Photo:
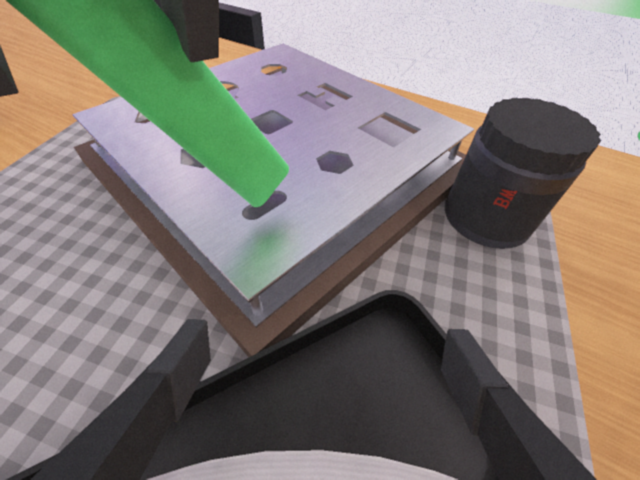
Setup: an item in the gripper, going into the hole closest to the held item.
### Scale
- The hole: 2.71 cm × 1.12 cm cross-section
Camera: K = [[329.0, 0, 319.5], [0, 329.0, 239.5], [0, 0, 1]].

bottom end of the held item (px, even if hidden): [270, 185]
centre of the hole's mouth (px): [264, 204]
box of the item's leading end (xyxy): [253, 166, 287, 205]
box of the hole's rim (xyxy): [241, 190, 287, 220]
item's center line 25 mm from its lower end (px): [240, 155]
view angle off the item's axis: 45°
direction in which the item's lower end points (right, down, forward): [0.38, 0.37, 0.85]
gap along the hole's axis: 16.0 mm
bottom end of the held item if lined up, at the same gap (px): [261, 181]
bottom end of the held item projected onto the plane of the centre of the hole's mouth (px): [273, 209]

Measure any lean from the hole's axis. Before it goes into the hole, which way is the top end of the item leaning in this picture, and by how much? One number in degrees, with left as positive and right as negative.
26°

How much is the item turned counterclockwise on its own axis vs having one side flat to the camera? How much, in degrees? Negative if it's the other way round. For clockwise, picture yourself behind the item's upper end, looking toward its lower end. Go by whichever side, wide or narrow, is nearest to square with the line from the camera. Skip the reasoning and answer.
9

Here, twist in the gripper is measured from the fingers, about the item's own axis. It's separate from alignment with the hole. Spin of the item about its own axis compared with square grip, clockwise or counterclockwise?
counterclockwise

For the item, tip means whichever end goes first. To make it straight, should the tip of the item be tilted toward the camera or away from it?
The tip should be tilted 11° toward the camera.

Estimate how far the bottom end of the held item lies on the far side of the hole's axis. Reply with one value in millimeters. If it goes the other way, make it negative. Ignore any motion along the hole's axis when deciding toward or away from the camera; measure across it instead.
-4.1

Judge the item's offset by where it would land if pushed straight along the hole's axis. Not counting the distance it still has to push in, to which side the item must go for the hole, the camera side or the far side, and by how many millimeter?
To the far side, 4.1 mm.
